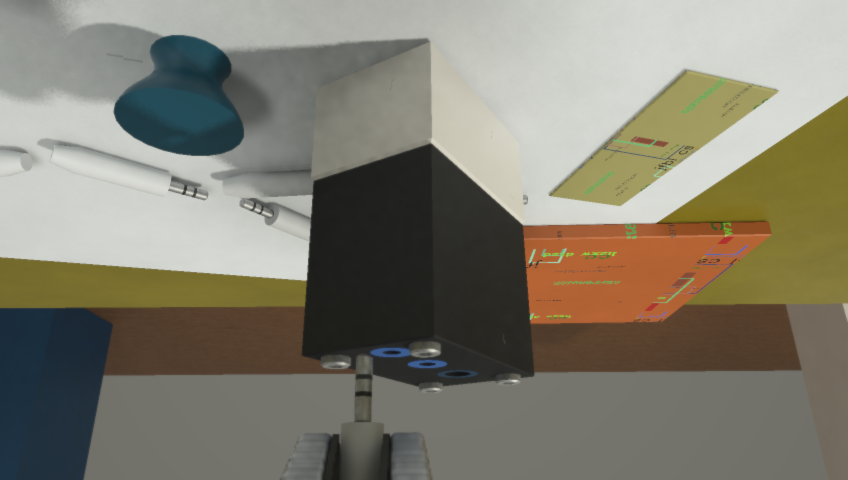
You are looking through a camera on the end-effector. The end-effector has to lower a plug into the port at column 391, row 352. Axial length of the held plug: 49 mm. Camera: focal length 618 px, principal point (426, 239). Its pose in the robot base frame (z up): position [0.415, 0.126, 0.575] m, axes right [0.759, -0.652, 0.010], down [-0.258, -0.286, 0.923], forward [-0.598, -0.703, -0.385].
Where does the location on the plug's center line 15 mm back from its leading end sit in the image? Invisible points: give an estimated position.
(362, 429)
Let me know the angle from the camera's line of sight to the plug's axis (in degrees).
78
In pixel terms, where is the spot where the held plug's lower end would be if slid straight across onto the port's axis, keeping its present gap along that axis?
(391, 361)
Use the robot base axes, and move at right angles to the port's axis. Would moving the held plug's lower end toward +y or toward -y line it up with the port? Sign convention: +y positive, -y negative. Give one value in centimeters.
-0.86
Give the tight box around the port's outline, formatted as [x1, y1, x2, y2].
[382, 350, 401, 354]
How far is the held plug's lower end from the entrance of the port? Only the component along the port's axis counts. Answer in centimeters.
0.20 cm
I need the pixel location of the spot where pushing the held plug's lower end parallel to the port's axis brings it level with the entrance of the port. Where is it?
(364, 345)
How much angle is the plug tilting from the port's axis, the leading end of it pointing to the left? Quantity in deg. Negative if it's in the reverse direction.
0
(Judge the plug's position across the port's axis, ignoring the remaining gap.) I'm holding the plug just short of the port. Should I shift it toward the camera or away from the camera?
I should shift it away from the camera.
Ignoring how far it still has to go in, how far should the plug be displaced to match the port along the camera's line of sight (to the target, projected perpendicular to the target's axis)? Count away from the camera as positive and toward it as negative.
+6.3 mm
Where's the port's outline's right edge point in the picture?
(401, 352)
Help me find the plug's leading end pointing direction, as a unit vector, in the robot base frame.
[0.00, 0.00, -1.00]
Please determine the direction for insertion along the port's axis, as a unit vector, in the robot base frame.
[0.00, 0.00, -1.00]
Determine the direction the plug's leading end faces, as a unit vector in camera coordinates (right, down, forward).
[-0.01, -0.92, 0.39]
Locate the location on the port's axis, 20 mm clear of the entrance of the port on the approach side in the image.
(390, 446)
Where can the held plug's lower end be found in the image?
(364, 355)
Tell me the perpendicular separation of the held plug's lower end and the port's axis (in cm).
0.86
